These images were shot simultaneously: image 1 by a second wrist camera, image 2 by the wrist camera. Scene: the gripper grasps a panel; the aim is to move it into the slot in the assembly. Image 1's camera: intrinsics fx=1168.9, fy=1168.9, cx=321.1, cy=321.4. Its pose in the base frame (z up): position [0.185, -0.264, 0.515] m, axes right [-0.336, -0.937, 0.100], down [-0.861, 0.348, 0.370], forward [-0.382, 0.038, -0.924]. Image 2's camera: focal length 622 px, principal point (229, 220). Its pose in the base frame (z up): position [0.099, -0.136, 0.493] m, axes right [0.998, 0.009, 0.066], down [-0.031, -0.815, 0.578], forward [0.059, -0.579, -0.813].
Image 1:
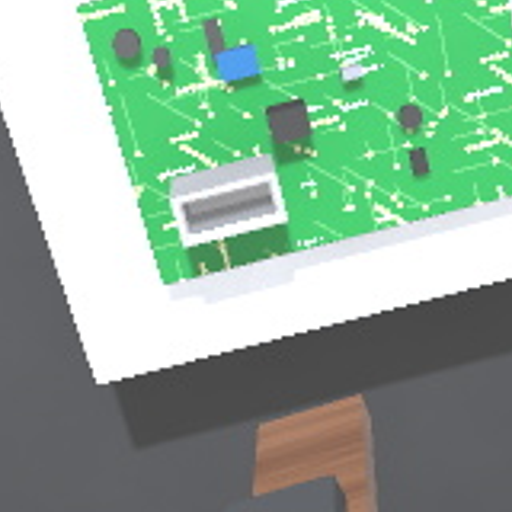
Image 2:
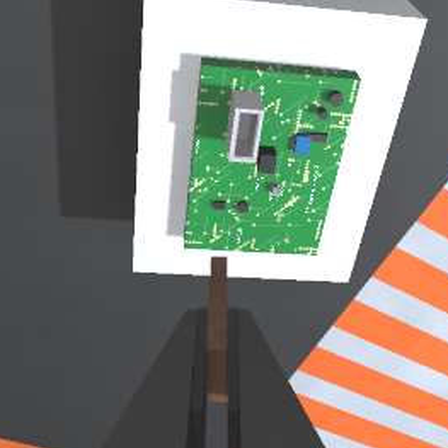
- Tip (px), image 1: (314, 421)
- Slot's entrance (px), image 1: (229, 210)
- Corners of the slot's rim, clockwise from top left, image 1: (181, 206), (268, 183), (276, 214), (190, 236)
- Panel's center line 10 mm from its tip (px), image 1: (314, 460)
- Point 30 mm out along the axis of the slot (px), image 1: (233, 257)
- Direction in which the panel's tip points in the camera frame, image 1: [0.00, -0.47, 0.88]
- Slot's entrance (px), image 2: (245, 136)
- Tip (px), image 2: (219, 280)
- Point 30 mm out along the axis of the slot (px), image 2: (253, 178)
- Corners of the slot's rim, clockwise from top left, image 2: (240, 113), (258, 115), (251, 158), (234, 156)
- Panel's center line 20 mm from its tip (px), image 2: (218, 324)
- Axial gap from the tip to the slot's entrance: 74.3 mm
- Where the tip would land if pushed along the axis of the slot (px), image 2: (208, 151)
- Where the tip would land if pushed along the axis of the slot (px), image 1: (280, 260)

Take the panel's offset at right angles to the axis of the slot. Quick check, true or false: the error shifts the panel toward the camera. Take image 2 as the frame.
False

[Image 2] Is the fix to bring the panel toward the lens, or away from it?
Toward the lens, 4.2 mm.

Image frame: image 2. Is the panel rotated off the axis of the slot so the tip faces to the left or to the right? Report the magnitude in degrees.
3 deg right

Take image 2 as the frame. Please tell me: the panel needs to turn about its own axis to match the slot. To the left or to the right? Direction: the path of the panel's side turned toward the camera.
Right

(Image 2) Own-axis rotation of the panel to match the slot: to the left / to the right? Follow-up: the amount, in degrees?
7 deg right

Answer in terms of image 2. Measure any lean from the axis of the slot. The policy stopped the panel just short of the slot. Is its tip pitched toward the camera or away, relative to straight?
Its tip is pitched away from the camera.

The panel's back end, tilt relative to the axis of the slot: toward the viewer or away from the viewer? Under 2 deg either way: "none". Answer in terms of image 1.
Away

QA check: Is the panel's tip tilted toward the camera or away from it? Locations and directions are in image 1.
The tip is tilted 5° toward the camera.

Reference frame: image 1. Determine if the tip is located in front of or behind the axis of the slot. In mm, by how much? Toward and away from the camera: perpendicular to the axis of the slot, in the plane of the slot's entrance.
12.3 mm behind

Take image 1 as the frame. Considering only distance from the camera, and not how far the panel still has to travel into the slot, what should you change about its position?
Move it closer to the camera
